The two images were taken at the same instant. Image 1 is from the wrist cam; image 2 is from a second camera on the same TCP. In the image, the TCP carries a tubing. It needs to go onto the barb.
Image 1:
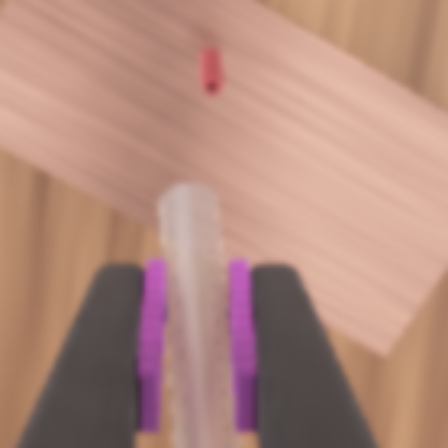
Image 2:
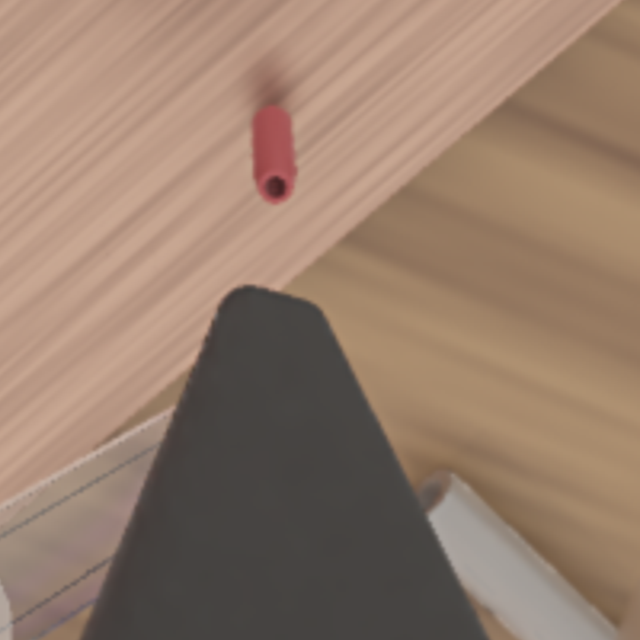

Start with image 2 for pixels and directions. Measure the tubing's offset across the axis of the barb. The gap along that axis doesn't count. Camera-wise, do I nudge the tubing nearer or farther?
farther
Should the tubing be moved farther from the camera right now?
Yes
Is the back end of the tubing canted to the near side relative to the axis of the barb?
yes
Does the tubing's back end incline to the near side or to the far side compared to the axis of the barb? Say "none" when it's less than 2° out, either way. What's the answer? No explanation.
near side
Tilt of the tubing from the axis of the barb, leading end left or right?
right
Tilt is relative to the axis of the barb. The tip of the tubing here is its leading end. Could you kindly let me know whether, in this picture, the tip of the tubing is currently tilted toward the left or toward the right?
The tip is tilted toward the right.
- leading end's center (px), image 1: [188, 199]
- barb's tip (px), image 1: [212, 86]
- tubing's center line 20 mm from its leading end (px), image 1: [198, 334]
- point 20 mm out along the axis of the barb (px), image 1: [214, 125]
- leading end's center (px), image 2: [314, 389]
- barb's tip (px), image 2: [275, 187]
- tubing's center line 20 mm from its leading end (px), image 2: [164, 481]
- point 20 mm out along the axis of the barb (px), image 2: [281, 270]
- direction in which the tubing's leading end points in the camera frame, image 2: [0.52, -0.10, 0.85]
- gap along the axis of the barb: 51 mm
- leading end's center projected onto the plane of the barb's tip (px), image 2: [293, 151]
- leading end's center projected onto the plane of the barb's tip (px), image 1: [190, 84]
